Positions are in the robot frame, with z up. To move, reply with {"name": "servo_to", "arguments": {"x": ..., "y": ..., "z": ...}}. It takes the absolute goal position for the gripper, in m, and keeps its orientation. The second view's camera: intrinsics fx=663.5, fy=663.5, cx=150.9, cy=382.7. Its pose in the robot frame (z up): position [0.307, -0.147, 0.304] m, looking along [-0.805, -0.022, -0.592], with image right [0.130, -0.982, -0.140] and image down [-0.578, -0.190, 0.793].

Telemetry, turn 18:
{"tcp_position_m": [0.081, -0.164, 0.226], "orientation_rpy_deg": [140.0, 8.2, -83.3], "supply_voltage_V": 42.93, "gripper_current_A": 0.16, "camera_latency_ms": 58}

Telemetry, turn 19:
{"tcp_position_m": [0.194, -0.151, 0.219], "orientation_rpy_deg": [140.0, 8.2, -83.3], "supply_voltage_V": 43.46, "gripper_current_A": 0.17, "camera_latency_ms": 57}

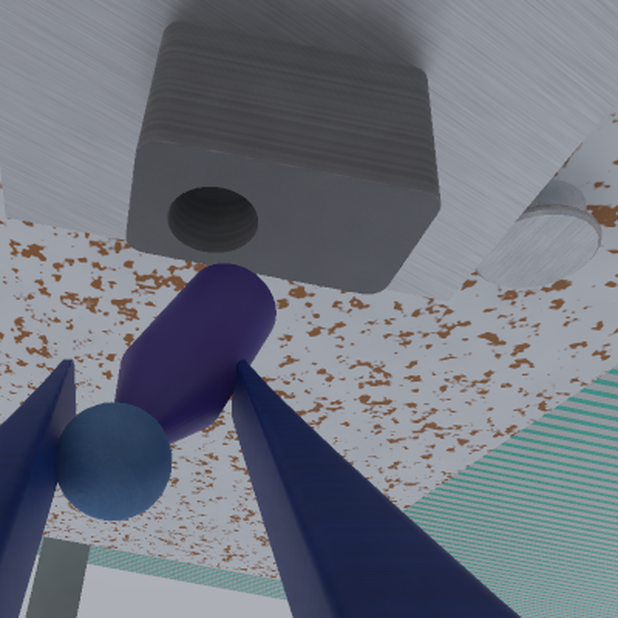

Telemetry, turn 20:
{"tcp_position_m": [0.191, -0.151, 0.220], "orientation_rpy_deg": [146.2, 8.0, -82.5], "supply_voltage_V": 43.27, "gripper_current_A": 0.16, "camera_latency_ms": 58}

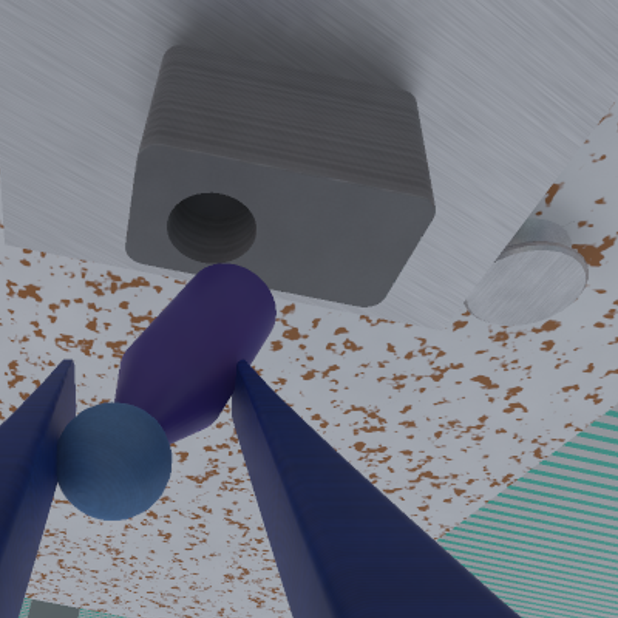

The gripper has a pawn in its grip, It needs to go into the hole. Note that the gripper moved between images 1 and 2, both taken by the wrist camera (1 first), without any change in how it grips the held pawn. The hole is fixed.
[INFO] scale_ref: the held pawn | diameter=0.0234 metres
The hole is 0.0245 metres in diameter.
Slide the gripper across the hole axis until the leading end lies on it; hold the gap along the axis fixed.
{"name": "servo_to", "arguments": {"x": 0.190, "y": -0.144, "z": 0.220}}
